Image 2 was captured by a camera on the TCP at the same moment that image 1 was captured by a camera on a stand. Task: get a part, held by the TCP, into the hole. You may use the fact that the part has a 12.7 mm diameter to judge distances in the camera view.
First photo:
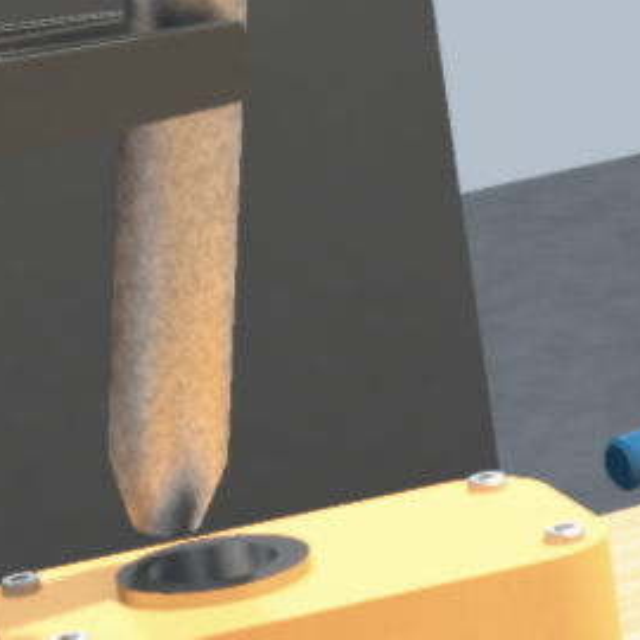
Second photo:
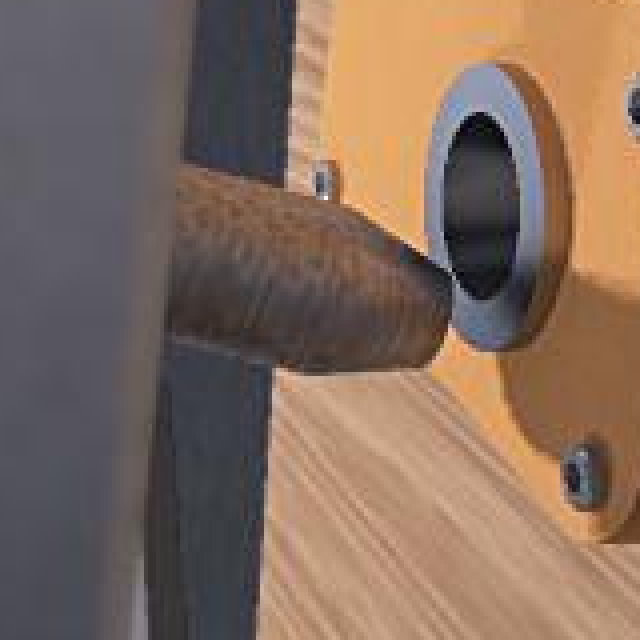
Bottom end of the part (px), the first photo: (165, 521)
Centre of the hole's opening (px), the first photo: (212, 562)
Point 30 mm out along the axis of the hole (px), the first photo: (170, 286)
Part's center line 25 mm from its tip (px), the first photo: (173, 305)
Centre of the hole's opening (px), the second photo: (478, 206)
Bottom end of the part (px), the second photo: (431, 319)
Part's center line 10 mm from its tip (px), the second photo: (296, 282)
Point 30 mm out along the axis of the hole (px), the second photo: (63, 206)
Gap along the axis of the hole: 3.4 mm
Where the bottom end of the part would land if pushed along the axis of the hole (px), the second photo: (479, 319)
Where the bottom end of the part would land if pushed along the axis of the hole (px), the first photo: (170, 552)
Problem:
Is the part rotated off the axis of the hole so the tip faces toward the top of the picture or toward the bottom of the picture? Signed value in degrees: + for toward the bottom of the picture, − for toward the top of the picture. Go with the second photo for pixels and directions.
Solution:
15
